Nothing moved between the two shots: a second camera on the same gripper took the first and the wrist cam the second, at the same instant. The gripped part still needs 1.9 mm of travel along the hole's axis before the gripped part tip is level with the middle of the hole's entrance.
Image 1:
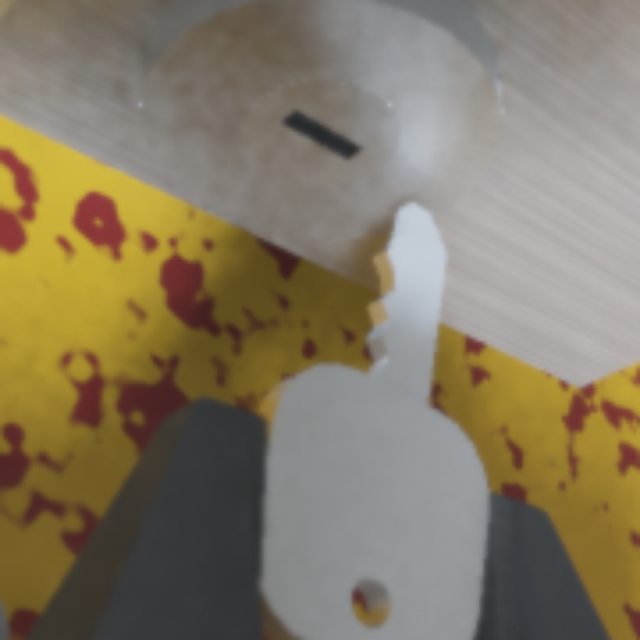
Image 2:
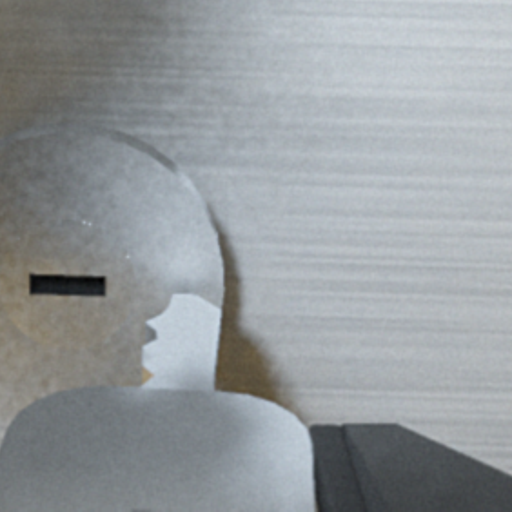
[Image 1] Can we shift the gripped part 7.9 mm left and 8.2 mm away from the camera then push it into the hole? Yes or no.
No. That move goes the wrong way. Swing the gripped part's back end 8 deg right, pivoting on its tip. Move the gripped part 7.9 mm left and 8.2 mm towards the camera. Then push it straight in.
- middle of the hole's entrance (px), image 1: (322, 135)
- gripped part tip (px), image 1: (414, 211)
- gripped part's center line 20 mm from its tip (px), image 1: (386, 408)
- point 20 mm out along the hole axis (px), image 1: (320, 343)
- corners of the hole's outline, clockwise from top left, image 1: (279, 122), (295, 108), (364, 148), (348, 160)
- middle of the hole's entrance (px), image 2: (67, 285)
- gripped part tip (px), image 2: (184, 303)
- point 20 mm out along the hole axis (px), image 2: (51, 368)
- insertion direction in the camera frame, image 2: [0.01, -0.18, 0.98]
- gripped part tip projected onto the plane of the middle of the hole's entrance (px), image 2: (184, 296)
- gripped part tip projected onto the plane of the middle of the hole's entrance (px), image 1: (413, 194)

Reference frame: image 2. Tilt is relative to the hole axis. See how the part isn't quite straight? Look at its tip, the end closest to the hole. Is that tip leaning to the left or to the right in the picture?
Right

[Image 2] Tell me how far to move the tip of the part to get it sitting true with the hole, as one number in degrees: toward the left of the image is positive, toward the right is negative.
6°
